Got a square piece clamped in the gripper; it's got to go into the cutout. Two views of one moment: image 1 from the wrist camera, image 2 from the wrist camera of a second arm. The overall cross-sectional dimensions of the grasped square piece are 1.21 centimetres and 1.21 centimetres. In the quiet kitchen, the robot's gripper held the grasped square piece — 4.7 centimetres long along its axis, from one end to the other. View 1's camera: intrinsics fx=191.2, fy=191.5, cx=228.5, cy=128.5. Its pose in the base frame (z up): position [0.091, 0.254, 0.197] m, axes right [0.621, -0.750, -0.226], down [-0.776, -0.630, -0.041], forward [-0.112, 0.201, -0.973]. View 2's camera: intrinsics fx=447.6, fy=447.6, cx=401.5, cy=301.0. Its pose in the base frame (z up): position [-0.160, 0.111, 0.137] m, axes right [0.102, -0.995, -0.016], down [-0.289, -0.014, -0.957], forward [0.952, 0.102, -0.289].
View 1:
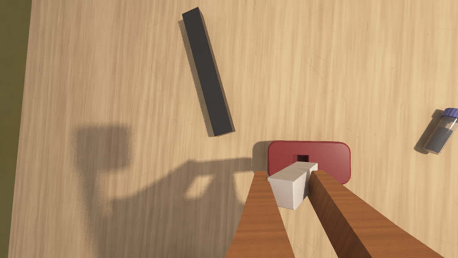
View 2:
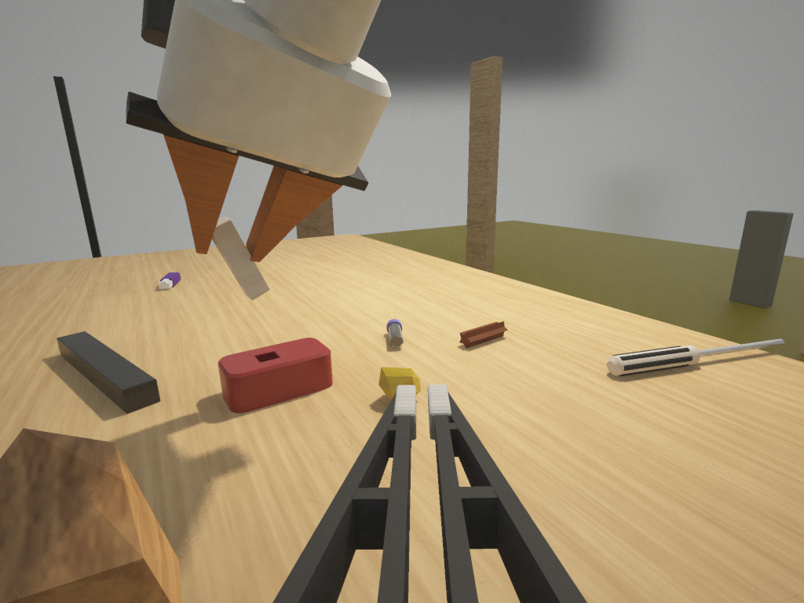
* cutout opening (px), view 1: [300, 162]
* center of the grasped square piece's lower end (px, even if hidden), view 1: [307, 171]
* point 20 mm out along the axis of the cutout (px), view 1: [304, 166]
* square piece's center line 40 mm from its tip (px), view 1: [285, 189]
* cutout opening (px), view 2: [267, 356]
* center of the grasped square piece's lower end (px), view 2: [257, 292]
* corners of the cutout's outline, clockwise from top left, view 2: [254, 355], [273, 350], [280, 357], [260, 362]
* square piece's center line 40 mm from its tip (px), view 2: [223, 234]
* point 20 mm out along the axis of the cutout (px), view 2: [263, 326]
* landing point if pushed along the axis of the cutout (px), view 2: [265, 357]
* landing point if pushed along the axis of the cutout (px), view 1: [298, 162]
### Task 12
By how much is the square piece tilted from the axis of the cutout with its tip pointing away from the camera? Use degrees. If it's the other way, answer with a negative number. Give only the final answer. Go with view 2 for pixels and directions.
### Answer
9.8
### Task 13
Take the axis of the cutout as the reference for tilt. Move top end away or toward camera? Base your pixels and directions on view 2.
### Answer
away
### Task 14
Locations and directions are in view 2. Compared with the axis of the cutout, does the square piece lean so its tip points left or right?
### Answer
right
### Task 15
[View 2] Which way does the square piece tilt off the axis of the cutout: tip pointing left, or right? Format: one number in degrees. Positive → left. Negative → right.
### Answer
-21.1
